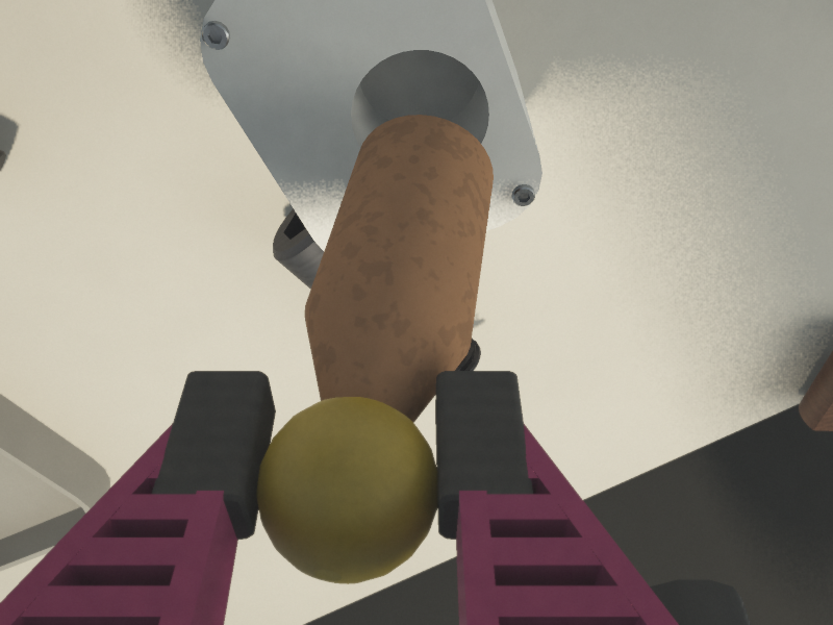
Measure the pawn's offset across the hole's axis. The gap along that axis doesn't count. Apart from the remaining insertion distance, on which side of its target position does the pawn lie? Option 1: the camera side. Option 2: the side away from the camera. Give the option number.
2
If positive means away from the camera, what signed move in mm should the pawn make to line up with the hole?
-7.1 mm
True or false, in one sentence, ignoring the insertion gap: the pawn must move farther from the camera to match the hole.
False, it must not move farther from the camera.
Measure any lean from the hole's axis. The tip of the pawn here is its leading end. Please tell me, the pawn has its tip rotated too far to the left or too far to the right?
Too far to the right.
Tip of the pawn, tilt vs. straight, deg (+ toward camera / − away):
7°
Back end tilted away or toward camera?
away
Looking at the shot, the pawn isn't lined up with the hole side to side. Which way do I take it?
Left
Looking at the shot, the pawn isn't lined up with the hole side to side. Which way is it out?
Right
